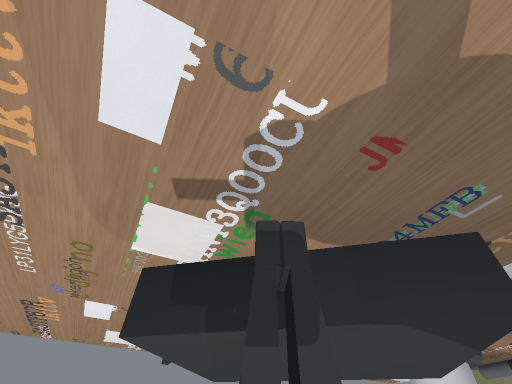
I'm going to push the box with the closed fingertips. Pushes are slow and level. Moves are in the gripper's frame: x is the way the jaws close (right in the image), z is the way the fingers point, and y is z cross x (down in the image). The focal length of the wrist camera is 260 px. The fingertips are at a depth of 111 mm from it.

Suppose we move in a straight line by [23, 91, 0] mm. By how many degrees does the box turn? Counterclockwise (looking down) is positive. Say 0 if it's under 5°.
0
